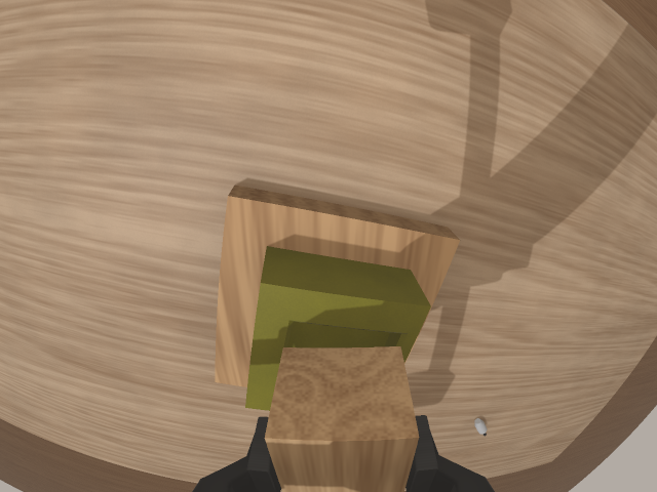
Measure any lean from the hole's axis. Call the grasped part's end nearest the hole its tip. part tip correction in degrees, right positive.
-7

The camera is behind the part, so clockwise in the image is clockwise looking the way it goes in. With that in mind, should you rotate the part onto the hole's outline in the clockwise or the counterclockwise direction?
Rotate it in the clockwise direction.

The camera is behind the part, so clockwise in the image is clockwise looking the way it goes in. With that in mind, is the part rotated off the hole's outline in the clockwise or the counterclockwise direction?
It's rotated off in the counterclockwise direction.

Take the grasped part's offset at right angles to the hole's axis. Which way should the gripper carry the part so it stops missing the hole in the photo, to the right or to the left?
It should carry it to the left.

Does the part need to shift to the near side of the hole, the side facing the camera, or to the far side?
far

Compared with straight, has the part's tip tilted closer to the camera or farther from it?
Farther from the camera.

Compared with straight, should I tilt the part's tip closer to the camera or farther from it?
Closer to the camera.

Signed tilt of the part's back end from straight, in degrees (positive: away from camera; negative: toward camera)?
-3°
